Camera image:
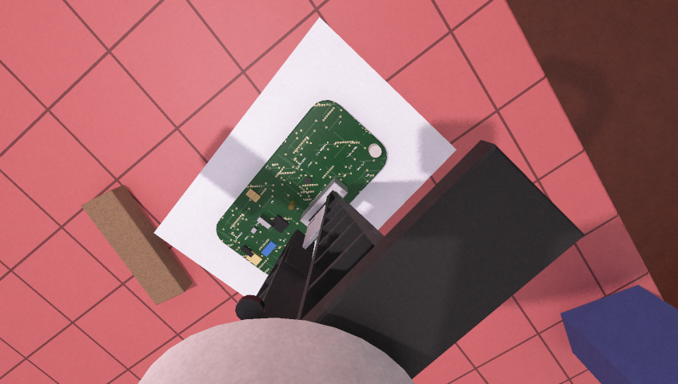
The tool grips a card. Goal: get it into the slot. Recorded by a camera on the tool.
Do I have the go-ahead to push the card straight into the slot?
Yes. It's lined up and straight, so guide it straight in.
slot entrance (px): [323, 207]
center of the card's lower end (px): [323, 209]
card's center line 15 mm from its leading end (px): [321, 218]
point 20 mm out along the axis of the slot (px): [321, 219]
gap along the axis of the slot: 4.1 mm
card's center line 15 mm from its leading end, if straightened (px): [321, 218]
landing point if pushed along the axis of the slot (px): [323, 207]
